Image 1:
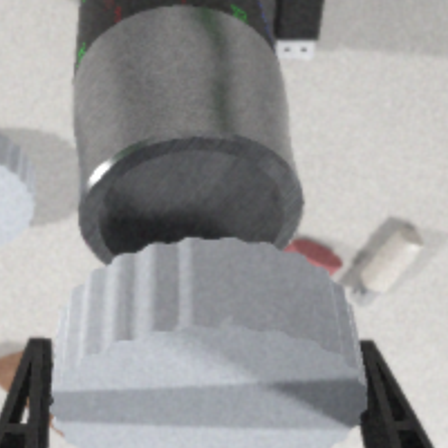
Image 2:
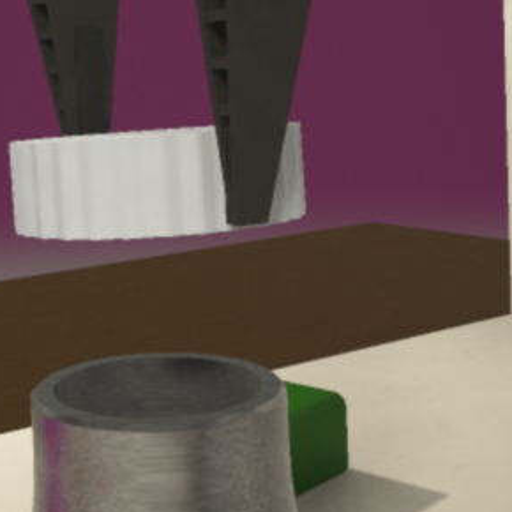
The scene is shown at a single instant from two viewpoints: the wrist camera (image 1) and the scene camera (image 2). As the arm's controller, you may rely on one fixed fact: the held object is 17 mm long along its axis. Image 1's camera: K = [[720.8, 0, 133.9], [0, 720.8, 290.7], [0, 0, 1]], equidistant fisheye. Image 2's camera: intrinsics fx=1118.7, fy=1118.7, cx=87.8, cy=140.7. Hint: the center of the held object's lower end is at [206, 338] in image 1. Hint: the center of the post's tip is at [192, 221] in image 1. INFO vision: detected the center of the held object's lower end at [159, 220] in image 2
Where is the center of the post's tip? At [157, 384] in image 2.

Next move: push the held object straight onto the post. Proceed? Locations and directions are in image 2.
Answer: No. Tilt the held object's tail end 3° towards the camera, pivoting on its leading end. Move the held object 1.9 mm left and 0.9 mm towards the camera. Then slide it straight on.
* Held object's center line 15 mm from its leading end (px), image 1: [208, 407]
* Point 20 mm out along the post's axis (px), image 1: [199, 293]
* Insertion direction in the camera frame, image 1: [-0.02, -0.79, 0.62]
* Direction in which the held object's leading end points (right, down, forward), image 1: [0.03, -0.78, 0.62]
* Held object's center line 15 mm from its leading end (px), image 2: [154, 144]
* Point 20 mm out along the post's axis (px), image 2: [152, 285]
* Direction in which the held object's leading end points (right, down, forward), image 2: [0.07, 1.00, 0.02]
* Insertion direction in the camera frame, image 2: [0.05, 1.00, 0.07]
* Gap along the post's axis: 32.5 mm
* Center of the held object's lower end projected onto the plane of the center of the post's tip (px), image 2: [167, 383]
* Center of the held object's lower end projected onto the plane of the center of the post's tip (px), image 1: [193, 215]
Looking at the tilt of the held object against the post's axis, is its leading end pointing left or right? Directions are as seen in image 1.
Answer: Right
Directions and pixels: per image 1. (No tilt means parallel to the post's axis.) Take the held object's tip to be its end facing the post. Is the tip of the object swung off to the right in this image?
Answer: Yes.
